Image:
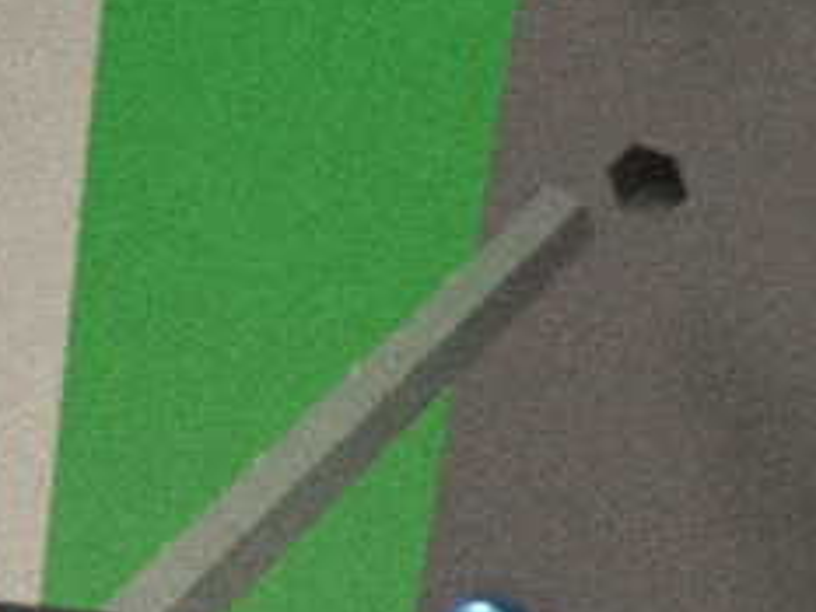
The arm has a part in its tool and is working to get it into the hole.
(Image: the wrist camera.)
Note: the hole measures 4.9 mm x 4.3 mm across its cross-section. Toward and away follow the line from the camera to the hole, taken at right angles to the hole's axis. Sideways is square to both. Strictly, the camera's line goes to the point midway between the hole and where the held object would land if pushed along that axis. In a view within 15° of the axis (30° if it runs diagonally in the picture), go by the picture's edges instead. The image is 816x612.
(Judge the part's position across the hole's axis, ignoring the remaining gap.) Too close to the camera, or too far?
Too far.
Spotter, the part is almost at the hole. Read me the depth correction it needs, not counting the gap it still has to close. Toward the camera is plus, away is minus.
+1.2 mm
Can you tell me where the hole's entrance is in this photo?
(647, 183)
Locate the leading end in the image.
(561, 221)
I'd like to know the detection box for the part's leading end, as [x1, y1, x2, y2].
[527, 187, 595, 255]
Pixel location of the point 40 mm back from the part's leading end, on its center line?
(208, 566)
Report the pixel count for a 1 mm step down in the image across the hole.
18.1
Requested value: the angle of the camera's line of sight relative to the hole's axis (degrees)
30.4°
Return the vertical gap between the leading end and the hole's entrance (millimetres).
7.4 mm
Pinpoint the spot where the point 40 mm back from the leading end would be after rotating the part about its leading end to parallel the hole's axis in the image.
(208, 566)
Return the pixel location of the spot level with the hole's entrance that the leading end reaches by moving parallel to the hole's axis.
(610, 173)
